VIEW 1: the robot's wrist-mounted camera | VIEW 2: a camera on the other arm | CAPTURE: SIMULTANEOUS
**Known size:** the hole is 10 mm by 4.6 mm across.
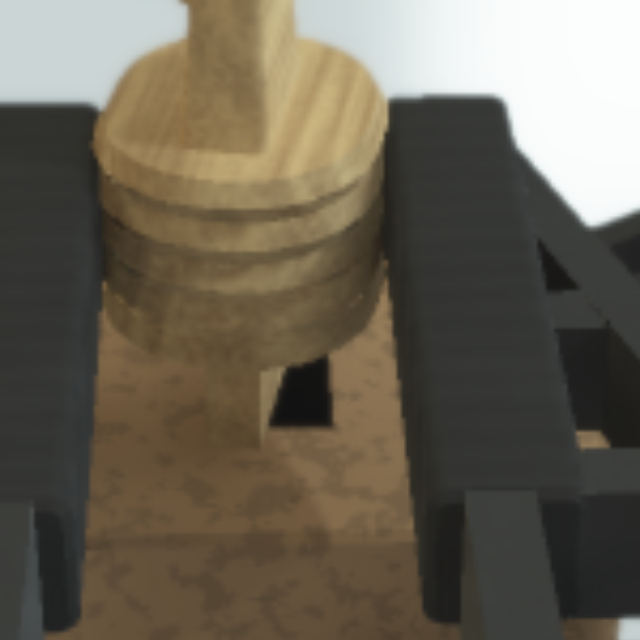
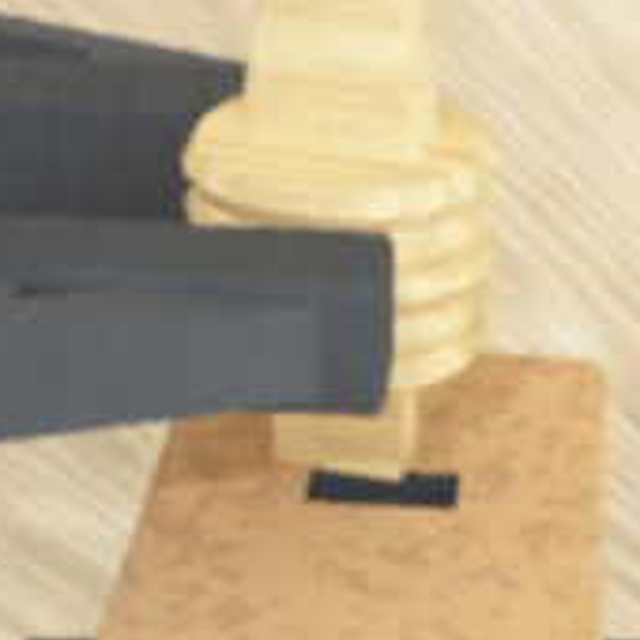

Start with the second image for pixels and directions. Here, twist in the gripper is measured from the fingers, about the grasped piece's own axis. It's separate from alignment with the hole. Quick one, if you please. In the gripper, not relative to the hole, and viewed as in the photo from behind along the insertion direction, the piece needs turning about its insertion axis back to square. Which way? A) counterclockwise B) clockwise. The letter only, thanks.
A

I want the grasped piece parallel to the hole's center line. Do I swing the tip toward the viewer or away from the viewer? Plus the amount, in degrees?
0 degrees

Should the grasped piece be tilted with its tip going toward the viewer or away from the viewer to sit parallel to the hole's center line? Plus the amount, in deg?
0 degrees

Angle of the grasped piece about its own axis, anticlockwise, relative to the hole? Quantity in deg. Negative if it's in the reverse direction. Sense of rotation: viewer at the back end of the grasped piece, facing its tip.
-12

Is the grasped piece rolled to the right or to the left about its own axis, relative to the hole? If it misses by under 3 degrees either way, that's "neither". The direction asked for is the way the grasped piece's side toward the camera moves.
Left

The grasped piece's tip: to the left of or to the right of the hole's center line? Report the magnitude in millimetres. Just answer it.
Left, 2.5 mm

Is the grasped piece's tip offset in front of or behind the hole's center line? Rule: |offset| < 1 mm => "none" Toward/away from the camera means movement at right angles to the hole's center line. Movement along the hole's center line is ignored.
Behind

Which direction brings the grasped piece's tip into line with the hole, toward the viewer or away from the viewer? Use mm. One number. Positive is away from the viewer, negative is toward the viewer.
-3.4
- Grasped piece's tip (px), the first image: x=247, y=406
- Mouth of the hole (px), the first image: x=295, y=380
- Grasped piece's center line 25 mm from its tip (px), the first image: x=240, y=64
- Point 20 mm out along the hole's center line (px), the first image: x=294, y=115
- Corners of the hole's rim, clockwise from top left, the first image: x=259, y=336, x=327, y=334, x=334, y=427, x=262, y=429
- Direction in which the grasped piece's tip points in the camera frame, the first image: [0.01, 0.84, 0.55]
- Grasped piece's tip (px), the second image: x=345, y=458
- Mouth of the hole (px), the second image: x=383, y=487
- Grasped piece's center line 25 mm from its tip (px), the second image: x=340, y=93
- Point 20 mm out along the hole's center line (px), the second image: x=382, y=199
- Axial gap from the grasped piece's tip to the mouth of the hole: 0.2 mm
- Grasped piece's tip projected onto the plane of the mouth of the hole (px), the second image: x=345, y=460
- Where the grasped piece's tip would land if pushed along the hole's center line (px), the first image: x=247, y=408
